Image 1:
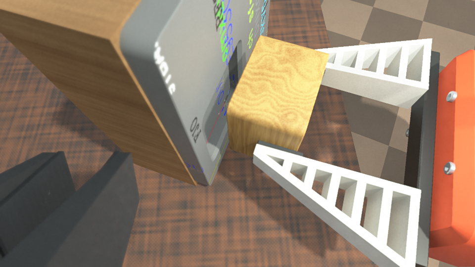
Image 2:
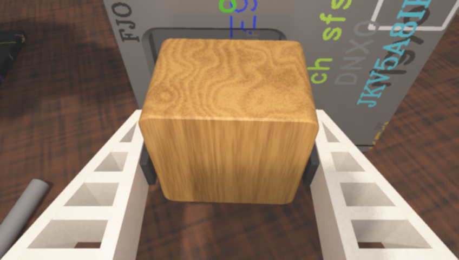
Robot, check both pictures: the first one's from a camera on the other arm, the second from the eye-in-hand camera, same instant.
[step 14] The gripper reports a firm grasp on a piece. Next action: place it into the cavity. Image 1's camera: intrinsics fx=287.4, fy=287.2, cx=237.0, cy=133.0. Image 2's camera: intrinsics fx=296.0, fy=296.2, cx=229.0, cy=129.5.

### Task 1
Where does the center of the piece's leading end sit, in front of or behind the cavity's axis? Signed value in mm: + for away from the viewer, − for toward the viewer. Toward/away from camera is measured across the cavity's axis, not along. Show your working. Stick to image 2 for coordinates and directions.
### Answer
Image 2: leading end at [231, 92], cavity at [216, 85]
Image 1: leading end at [244, 95], cavity at [226, 105]
Let g be the gap along the axis, d the offset away from image 2's camera, and s the offset to the right in image 2
s ≈ 5.9 mm
In image 2 it looks 2.0 mm out along the axis: 0.66 g + 0.75 d - 0.03 s = 2.0
In image 1 it looks 7.5 mm out along the axis: 0.97 g + 0.2 d + 0.12 s = 7.5
Solving: g = 7.8 mm, d = -4.0 mm
Answer: -4.0
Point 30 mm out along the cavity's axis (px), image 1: [281, 121]
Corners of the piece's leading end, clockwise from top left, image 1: [260, 32], [256, 86], [230, 150], [225, 109]
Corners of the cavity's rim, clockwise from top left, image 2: [144, 32], [283, 33], [269, 125], [167, 123]
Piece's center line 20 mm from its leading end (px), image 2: [229, 134]
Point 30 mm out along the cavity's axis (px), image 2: [212, 145]
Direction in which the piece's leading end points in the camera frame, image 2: [0.03, -0.77, 0.64]
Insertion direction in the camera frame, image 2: [0.02, -0.77, 0.64]
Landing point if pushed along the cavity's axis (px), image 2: [231, 78]
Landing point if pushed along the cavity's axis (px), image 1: [229, 91]
